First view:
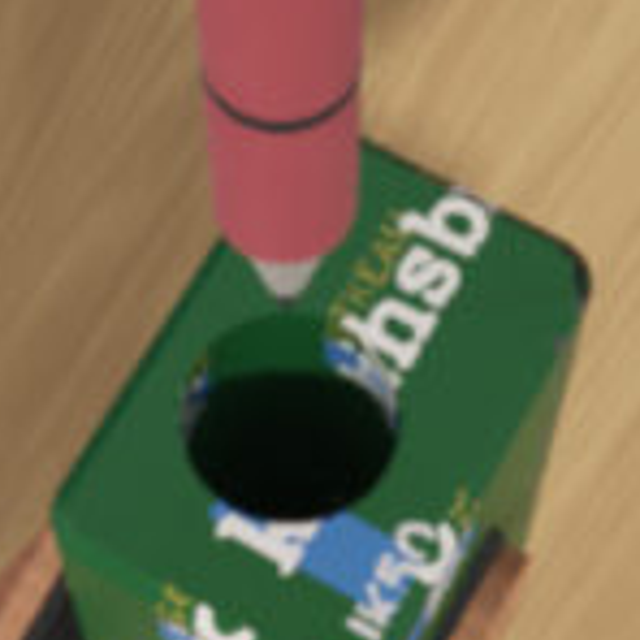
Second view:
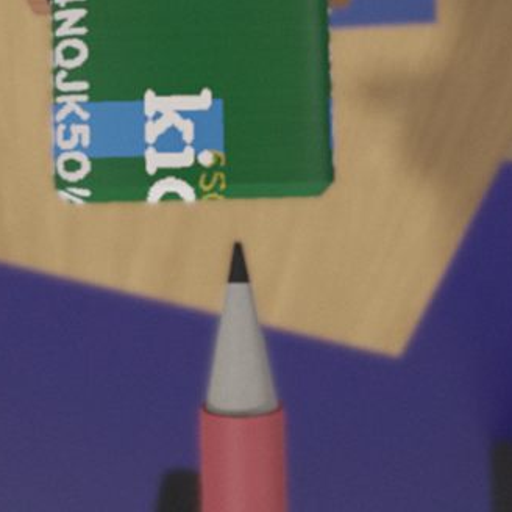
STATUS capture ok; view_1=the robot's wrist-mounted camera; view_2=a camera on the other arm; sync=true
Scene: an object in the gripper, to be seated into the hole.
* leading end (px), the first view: (287, 302)
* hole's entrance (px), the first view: (290, 416)
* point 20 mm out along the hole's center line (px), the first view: (287, 308)
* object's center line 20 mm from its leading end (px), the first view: (284, 182)
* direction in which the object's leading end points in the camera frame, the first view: [0.00, 0.50, 0.86]
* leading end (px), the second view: (237, 241)
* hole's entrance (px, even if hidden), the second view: (207, 195)
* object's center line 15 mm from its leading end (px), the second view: (241, 379)
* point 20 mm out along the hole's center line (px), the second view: (212, 390)
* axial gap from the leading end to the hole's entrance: 5.2 mm
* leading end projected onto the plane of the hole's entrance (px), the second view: (236, 193)
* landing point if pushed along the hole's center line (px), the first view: (287, 330)
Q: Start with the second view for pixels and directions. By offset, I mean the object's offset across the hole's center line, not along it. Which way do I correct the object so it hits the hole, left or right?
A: left
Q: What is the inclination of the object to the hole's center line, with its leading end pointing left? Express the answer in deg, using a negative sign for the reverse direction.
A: 0
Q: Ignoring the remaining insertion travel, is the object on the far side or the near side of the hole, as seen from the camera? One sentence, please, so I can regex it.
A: It is on the far side.
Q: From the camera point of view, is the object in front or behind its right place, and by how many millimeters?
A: Behind, 5.5 mm
